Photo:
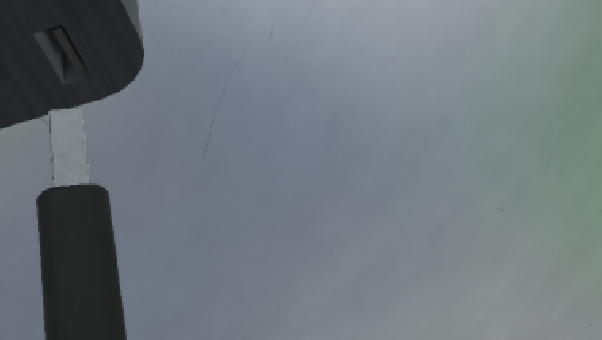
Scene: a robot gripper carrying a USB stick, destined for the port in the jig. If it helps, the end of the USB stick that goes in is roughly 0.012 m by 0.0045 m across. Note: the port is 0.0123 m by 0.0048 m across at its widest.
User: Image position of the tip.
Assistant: (65, 129)
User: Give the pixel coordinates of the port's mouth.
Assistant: (63, 55)
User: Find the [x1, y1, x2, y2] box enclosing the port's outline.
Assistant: [32, 24, 92, 85]
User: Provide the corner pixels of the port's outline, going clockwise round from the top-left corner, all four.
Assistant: (32, 33), (62, 24), (92, 76), (64, 85)
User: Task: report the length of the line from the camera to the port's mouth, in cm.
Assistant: 13.4 cm
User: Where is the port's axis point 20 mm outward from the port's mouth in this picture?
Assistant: (65, 160)
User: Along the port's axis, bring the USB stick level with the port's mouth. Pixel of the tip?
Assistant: (63, 55)
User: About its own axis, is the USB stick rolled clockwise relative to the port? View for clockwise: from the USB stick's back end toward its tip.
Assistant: yes
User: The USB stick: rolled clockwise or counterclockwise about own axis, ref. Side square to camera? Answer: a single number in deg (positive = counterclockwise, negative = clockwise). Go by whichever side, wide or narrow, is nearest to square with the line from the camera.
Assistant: -2
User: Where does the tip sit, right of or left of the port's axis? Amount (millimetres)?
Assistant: right, 0.1 mm
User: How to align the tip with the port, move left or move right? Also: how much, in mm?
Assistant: left, 0.1 mm
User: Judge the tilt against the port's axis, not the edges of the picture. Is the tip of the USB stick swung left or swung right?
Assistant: It's swung left.
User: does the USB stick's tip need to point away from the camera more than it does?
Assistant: yes
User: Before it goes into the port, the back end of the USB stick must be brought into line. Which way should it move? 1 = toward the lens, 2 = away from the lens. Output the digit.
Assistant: 1
